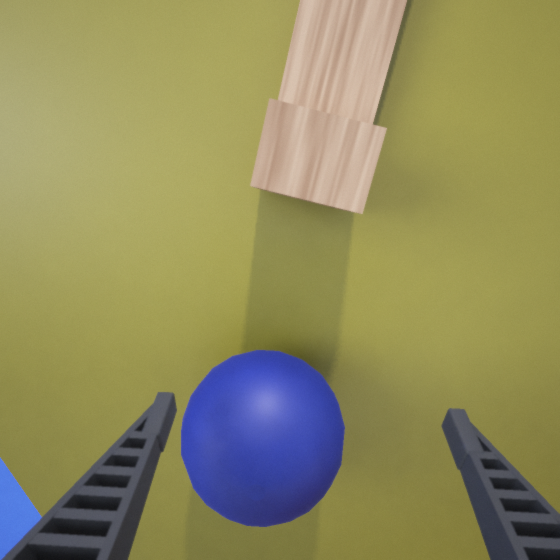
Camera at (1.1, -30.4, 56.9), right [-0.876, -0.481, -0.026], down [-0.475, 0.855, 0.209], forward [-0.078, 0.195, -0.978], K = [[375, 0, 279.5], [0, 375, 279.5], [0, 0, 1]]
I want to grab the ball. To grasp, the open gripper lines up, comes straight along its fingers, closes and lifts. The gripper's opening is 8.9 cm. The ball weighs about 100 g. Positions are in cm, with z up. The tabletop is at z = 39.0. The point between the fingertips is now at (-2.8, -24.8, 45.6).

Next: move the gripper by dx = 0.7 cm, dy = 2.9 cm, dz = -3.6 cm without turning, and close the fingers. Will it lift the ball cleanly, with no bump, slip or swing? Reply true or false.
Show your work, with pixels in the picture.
Open fingertips: (159, 402) and (361, 414)
Their height above the table: 3.0 cm
Way in: clear.
The fingers overlap it by 4.1 cm from their tips.
Width at the pads: 6.8 cm
Once gripped, the pads press on it head-on.
Weight: about 100 g
Center of mass: (263, 431)
The pads can hold that.
Answer: true

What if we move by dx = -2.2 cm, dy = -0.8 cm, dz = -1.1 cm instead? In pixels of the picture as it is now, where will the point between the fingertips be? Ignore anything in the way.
(371, 402)

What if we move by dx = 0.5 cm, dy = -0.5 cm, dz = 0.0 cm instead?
(304, 390)

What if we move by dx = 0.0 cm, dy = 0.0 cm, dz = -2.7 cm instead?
(305, 372)
